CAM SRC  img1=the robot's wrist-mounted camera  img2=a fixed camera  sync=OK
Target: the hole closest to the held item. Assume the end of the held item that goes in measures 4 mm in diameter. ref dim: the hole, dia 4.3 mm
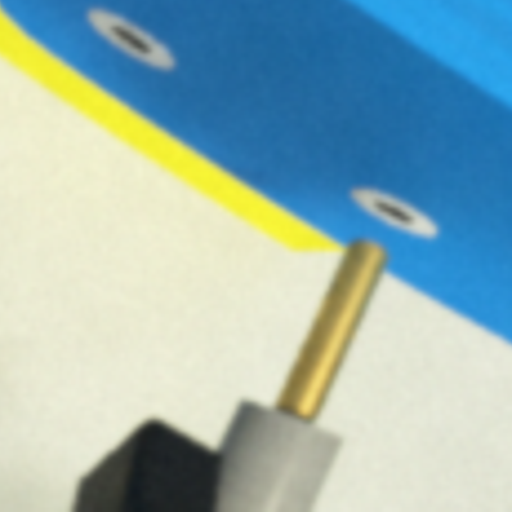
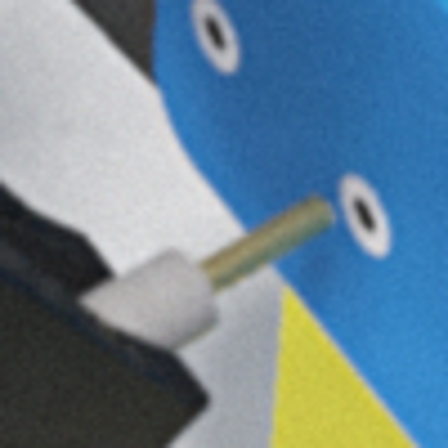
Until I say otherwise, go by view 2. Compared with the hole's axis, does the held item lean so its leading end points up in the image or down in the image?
Up

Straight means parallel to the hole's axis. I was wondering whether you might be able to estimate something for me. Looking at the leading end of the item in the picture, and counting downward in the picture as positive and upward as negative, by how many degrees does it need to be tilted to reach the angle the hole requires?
+5°

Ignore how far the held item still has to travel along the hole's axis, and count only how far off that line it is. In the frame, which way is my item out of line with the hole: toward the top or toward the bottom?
top

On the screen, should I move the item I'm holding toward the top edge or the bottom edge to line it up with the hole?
bottom

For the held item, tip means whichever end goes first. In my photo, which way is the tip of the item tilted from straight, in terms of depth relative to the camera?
Away from the camera

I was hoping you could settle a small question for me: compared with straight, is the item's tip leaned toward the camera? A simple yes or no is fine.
No

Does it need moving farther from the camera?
Yes.
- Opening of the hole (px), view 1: [393, 212]
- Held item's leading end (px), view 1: [371, 244]
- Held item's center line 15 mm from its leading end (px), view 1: [306, 389]
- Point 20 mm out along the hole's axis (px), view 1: [288, 391]
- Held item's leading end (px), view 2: [324, 209]
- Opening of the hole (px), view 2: [365, 215]
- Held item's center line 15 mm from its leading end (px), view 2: [212, 275]
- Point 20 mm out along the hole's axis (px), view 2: [204, 290]
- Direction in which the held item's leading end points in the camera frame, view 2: [0.77, -0.39, 0.51]
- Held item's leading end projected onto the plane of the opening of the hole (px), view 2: [360, 193]
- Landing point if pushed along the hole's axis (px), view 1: [394, 204]

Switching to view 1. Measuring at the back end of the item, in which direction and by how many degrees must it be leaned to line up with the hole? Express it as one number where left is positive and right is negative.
+6°

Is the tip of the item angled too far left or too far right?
Too far left
